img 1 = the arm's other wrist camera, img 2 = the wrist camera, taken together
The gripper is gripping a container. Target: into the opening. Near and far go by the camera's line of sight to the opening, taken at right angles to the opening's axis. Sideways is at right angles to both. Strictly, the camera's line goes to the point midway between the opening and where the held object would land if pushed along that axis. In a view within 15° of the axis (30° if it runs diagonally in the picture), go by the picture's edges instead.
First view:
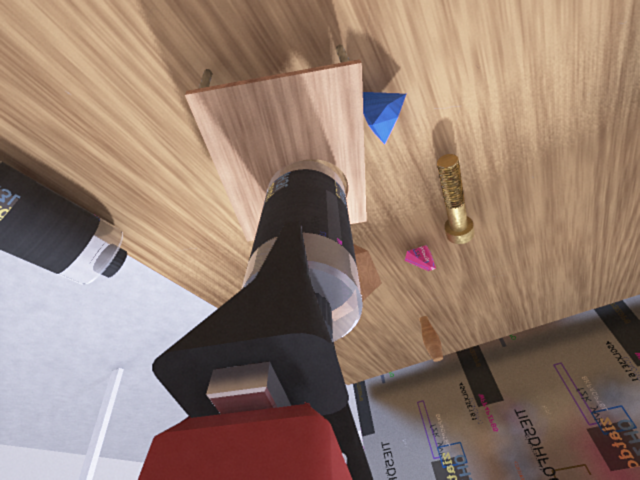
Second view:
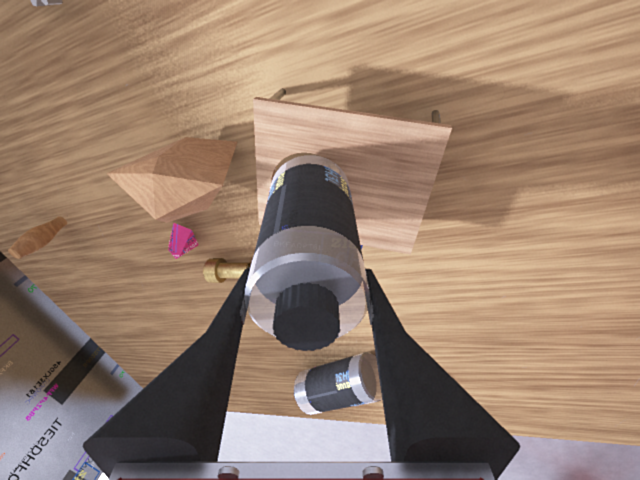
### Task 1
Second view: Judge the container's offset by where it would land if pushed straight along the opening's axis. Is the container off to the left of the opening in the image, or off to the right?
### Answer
It's off to the right.

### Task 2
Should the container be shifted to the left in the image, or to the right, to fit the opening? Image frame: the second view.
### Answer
It should be shifted to the left.

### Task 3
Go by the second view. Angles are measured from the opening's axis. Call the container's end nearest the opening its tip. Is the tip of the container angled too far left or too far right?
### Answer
Too far left

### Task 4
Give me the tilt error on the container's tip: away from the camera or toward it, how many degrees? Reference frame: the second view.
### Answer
Away from the camera, 8°

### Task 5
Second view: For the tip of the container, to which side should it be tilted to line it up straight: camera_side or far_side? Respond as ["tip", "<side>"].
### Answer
["tip", "camera_side"]

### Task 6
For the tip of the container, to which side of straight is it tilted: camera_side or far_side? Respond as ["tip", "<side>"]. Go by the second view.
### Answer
["tip", "far_side"]

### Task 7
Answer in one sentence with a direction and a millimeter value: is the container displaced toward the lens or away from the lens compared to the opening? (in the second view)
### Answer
It is displaced 3.4 mm toward the lens.

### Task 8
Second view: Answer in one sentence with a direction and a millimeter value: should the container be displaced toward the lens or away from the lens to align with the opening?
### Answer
It should be displaced 3.4 mm away from the lens.
